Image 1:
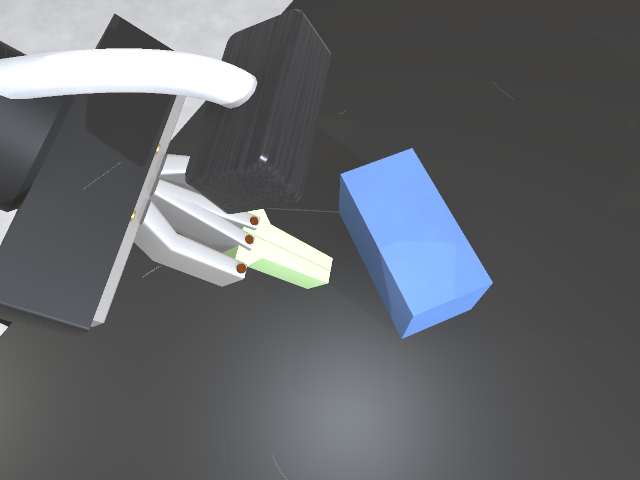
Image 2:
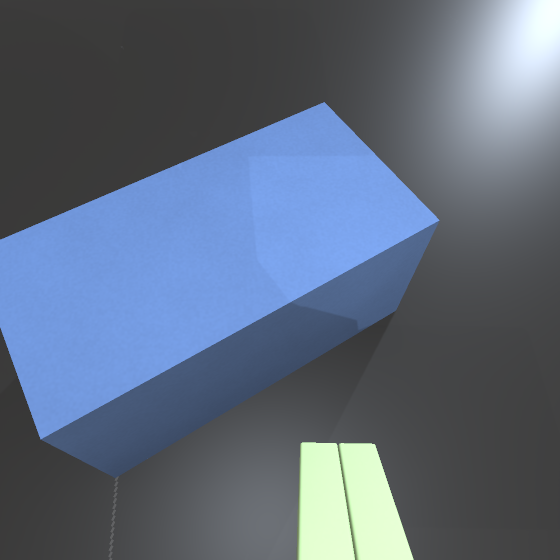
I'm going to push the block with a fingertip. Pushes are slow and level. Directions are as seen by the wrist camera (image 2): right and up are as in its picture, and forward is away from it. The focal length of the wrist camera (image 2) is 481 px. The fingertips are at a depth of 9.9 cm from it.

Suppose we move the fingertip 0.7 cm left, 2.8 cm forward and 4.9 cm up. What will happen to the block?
It slides, and turns counterclockwise by about 30° (seen from above).

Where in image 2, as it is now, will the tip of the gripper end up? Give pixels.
(297, 251)

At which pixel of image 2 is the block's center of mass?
(222, 286)

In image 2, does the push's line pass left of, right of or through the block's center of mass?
Right of it
